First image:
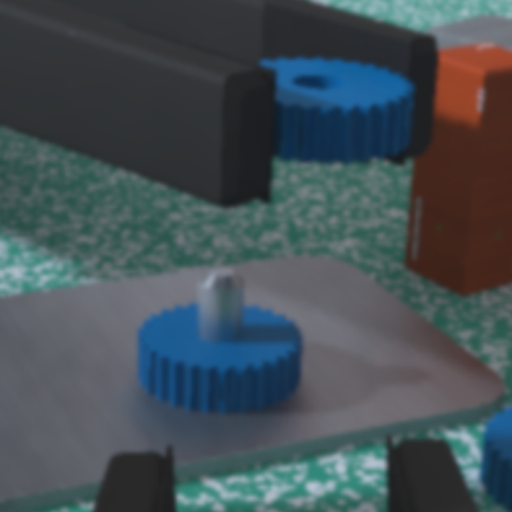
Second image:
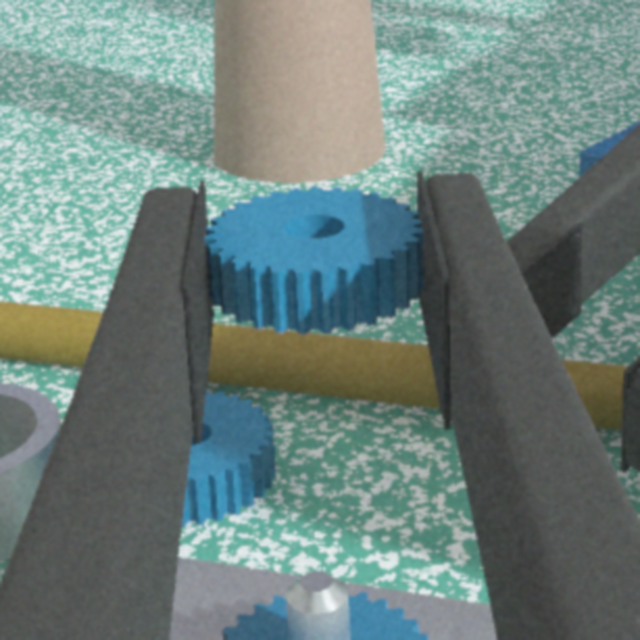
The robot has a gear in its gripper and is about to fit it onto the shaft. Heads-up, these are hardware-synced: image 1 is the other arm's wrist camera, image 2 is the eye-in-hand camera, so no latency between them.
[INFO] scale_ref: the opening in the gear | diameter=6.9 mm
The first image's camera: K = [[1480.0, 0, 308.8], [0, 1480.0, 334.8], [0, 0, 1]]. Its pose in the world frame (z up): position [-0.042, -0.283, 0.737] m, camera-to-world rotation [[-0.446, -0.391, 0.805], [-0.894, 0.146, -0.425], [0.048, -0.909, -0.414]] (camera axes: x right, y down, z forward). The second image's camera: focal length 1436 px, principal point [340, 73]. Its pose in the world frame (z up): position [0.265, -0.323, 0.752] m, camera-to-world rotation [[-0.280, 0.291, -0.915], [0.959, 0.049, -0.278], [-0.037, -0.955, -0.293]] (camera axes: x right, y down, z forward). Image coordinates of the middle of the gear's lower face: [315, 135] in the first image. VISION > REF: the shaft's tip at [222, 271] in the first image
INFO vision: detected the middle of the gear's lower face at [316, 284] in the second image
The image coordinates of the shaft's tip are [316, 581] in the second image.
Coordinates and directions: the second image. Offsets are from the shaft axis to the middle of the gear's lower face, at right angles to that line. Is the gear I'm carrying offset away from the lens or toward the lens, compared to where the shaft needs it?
It's offset away from the lens.
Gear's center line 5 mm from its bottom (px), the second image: [315, 243]
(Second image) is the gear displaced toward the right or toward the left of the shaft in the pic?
toward the right
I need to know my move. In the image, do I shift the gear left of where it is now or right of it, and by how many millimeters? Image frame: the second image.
Left of it, 2 mm
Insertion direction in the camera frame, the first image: [-0.05, 0.91, 0.41]
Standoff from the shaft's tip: 26 mm
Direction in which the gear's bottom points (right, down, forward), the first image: [-0.05, 0.91, 0.42]
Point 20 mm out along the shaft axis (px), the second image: [308, 414]
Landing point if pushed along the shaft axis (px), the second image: [325, 480]
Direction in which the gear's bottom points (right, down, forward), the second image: [0.03, 0.96, 0.29]
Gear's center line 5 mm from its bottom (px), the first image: [317, 97]
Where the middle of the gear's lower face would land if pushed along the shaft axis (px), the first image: [306, 315]
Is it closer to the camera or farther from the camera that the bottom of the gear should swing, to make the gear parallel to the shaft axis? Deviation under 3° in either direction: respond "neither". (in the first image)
neither
